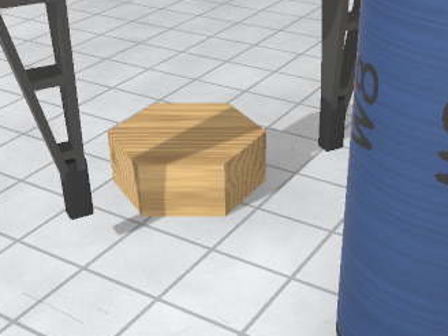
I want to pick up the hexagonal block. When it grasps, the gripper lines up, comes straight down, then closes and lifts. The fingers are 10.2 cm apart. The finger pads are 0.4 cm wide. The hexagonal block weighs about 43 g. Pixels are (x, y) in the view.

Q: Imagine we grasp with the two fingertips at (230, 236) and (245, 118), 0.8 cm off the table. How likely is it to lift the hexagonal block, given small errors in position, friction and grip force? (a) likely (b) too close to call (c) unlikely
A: b
